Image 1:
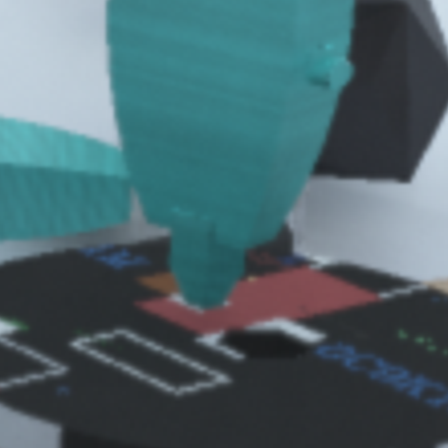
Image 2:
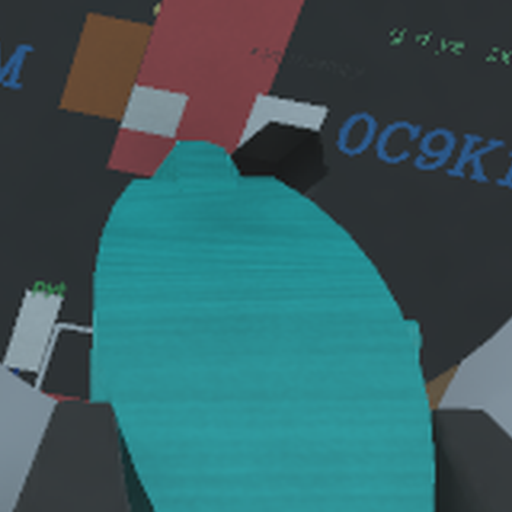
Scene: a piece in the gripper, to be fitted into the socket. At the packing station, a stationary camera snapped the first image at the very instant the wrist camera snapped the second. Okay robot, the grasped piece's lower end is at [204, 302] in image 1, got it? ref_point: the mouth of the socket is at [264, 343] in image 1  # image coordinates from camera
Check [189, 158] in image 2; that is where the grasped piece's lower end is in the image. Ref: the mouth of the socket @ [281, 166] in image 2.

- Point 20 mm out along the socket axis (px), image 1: [278, 190]
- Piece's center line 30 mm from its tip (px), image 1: [223, 74]
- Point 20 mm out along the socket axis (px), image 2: [316, 271]
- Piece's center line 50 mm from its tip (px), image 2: [266, 473]
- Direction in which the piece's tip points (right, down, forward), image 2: [0.01, -0.52, 0.85]
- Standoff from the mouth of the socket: 0.0020 m
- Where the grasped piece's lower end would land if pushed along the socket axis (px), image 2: [187, 149]
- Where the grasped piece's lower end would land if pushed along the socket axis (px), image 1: [203, 317]
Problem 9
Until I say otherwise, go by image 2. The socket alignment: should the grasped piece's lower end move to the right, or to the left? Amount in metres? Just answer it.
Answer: Right, 0.0096 m
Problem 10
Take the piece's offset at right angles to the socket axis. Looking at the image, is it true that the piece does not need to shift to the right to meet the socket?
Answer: No
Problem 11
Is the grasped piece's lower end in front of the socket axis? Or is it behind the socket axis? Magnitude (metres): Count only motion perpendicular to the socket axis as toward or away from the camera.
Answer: In front, 0.0058 m
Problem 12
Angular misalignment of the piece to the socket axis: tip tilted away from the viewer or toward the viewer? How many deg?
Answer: 0°
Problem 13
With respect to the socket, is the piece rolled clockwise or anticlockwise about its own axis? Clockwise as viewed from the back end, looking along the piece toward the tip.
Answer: Anticlockwise
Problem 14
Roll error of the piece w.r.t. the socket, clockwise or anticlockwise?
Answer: Anticlockwise
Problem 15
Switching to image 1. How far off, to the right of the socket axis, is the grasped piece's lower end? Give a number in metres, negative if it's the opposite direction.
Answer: -0.0079
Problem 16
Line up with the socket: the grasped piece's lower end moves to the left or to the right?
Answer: Right
